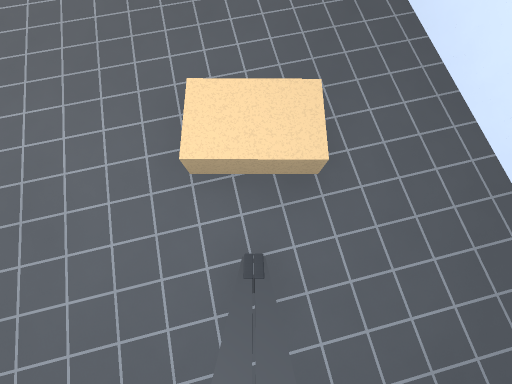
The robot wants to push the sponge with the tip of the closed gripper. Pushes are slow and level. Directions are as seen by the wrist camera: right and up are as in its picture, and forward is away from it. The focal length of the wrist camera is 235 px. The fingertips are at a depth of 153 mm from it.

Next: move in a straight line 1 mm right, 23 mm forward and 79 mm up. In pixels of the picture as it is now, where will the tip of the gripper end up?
(255, 146)

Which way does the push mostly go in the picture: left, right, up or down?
up

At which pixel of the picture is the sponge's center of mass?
(254, 127)

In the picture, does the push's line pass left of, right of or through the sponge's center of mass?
Through it

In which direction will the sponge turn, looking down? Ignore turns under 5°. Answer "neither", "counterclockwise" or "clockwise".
neither
